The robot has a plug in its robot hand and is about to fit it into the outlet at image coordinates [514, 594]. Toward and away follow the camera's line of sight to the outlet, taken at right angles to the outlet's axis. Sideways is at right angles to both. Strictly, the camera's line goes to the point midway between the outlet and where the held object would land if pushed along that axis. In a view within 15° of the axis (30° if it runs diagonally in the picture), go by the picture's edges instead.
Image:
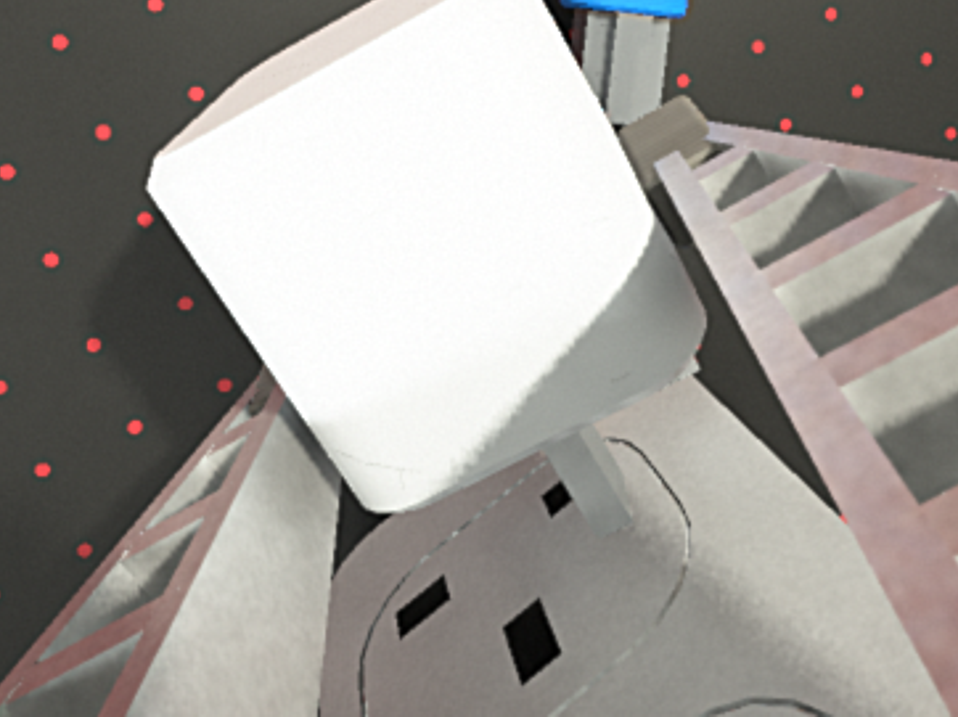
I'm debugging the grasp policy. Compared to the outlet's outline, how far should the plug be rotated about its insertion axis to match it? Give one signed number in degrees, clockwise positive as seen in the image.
-13.7°
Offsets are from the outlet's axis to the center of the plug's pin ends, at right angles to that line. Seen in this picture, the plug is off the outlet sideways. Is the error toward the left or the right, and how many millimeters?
Toward the right, 16 mm
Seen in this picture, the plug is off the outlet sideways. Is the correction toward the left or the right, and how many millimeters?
Toward the left, 16 mm
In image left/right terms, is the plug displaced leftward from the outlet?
No
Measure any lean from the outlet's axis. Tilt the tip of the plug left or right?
Right
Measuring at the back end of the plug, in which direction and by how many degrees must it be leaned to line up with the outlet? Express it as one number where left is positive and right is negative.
+4.8°
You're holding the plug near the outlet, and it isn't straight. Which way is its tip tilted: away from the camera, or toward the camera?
away
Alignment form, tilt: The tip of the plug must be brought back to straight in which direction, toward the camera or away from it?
The tip must be brought back 2.3° toward the camera.
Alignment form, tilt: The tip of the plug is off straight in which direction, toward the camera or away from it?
The tip is off straight by 2.3° away from the camera.
